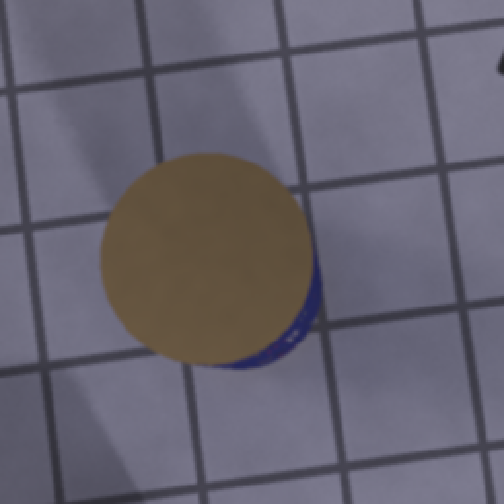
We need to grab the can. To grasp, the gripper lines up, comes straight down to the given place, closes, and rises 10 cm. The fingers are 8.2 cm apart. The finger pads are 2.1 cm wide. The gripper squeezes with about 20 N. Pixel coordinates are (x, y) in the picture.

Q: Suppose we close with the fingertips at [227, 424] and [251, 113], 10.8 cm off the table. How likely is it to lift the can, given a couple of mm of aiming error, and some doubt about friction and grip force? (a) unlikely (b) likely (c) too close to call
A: b
